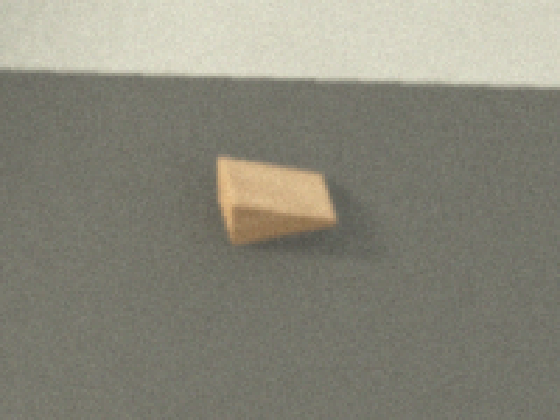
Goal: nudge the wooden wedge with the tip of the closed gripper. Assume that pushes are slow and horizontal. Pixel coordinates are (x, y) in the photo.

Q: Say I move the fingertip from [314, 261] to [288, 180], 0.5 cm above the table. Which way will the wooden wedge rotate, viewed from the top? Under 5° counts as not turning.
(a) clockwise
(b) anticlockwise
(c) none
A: b
